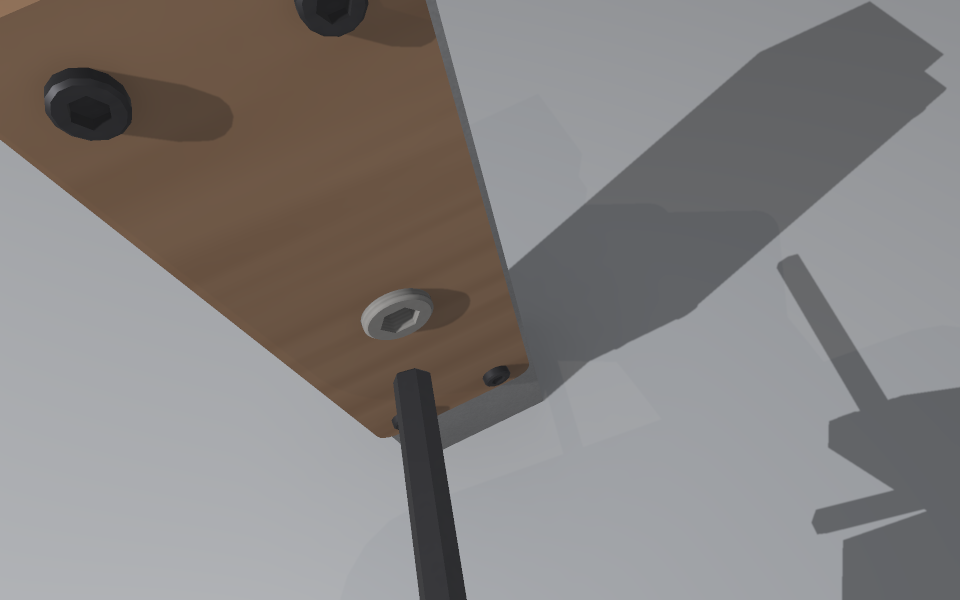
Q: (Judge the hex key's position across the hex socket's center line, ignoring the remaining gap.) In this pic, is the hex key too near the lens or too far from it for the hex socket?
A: Too near
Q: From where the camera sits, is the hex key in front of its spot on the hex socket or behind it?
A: in front
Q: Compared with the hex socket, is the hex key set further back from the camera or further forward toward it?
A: Further forward
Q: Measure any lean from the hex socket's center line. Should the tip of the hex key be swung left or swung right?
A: It should be swung left.
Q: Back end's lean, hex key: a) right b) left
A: b
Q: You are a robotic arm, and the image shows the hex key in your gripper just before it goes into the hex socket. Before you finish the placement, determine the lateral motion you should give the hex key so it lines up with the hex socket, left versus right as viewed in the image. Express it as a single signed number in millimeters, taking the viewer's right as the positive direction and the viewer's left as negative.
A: +1 mm
